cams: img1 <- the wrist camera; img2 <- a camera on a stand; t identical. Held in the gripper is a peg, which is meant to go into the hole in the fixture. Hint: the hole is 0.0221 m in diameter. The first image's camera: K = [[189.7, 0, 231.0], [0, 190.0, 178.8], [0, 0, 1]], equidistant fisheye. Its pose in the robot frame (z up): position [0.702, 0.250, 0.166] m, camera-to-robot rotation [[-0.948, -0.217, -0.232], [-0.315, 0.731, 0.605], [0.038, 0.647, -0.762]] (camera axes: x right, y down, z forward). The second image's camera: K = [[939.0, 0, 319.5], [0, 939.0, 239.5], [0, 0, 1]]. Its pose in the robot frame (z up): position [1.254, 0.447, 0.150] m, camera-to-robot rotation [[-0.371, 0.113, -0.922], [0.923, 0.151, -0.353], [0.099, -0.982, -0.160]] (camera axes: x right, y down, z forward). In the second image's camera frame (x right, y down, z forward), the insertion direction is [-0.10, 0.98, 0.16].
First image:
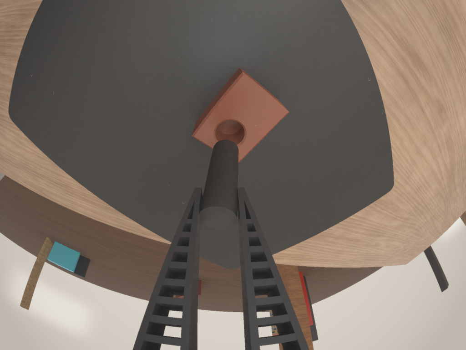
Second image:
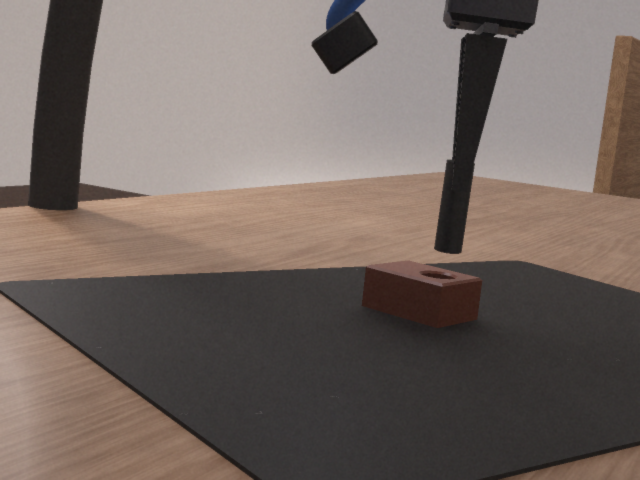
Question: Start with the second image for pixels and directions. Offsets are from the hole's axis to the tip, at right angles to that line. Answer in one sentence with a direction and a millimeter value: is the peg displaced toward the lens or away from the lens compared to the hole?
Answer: It is displaced 3.1 mm toward the lens.

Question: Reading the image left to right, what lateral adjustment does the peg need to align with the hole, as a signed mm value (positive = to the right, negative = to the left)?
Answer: -4.0 mm

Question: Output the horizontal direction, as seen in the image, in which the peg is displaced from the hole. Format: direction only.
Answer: right

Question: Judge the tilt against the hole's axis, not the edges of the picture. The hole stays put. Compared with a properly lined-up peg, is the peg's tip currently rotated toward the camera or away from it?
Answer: The tip is rotated 4° away from the camera.

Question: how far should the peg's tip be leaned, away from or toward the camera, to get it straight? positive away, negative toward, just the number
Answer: -4°

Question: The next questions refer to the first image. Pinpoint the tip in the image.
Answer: [225, 150]

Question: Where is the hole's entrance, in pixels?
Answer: [230, 134]

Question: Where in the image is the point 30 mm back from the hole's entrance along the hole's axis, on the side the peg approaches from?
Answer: [231, 156]

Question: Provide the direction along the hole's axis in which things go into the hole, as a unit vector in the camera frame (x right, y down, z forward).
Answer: [-0.04, -0.65, 0.76]

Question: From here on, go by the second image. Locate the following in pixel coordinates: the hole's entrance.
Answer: [438, 274]

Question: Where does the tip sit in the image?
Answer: [447, 250]

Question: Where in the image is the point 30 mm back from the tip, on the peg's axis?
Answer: [454, 203]

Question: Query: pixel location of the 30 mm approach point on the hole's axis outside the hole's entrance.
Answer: [444, 228]

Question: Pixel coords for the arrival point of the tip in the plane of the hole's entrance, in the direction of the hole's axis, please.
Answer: [444, 276]

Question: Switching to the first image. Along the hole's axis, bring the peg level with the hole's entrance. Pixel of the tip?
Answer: [225, 139]

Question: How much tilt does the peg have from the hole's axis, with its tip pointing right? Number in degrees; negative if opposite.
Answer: 5
